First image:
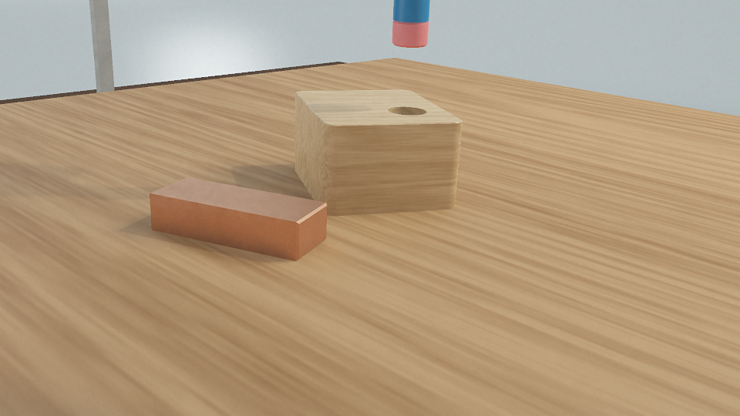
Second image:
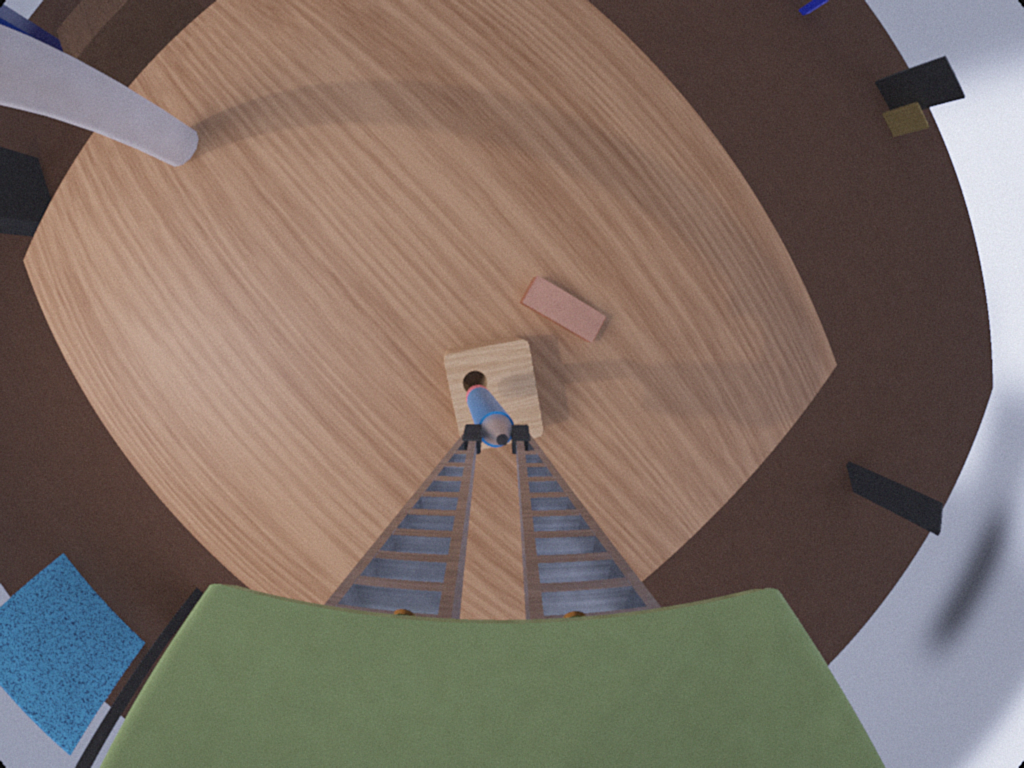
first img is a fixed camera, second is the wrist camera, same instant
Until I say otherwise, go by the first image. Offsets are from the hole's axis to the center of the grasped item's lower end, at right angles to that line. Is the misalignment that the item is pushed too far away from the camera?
Yes
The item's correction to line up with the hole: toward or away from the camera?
Toward
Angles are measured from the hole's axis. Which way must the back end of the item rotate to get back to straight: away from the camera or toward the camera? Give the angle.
Away from the camera, 3°
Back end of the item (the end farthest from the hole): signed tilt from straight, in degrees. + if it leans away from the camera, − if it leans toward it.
-3°
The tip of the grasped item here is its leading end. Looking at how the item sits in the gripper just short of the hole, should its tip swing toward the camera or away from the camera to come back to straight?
Its tip should swing 3° toward the camera.
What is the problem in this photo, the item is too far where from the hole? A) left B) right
A
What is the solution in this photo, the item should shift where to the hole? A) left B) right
B
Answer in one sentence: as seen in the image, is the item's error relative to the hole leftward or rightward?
Its error is leftward.
